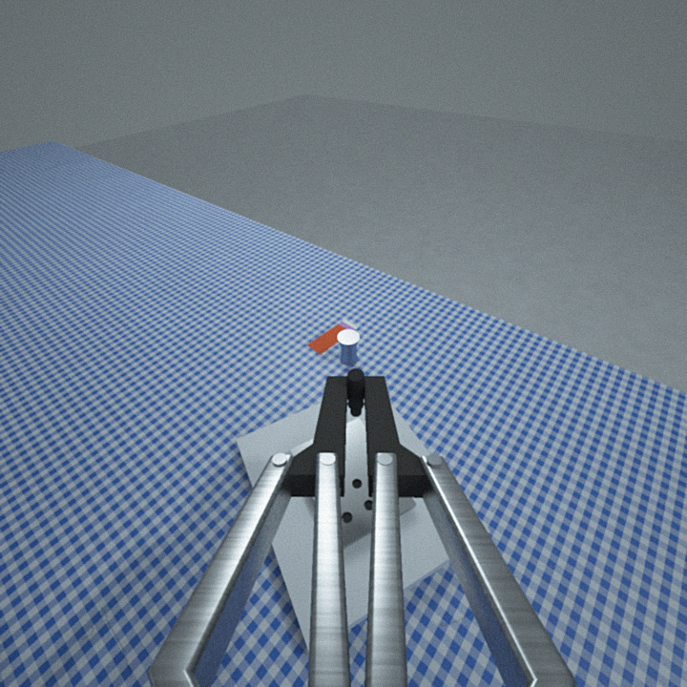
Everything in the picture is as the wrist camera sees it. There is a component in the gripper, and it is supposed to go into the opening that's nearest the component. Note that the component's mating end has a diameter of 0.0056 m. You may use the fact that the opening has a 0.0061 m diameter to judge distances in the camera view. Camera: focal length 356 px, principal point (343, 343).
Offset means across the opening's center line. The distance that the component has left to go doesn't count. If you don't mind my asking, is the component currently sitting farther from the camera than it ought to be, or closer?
farther
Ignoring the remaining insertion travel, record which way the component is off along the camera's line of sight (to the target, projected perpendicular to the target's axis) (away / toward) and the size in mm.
Away, 4 mm
